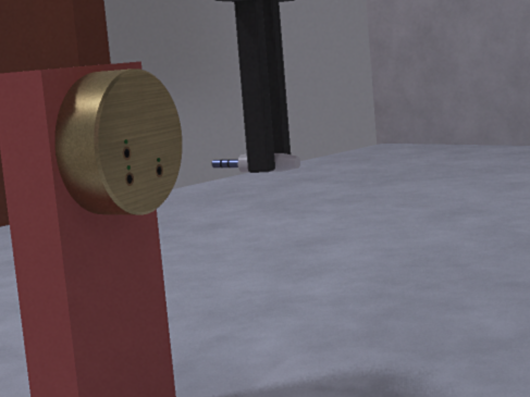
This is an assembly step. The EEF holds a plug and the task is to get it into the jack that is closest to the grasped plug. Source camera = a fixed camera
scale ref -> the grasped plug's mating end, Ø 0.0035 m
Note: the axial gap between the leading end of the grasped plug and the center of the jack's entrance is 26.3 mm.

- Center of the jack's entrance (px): x=159, y=170
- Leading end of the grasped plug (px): x=213, y=163
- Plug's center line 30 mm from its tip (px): x=277, y=162
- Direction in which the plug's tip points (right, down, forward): [-0.89, 0.03, 0.45]
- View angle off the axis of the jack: 55 degrees
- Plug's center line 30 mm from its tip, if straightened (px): x=277, y=162
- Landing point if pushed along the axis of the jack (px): x=160, y=165
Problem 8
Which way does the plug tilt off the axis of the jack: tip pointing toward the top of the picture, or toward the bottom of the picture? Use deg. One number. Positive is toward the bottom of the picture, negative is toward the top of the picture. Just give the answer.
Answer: 0
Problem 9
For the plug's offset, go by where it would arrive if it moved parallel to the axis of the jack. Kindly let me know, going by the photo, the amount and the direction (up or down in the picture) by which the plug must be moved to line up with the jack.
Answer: Down, 2.4 mm
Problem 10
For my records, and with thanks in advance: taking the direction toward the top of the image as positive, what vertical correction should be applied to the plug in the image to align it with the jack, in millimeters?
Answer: -2.4 mm
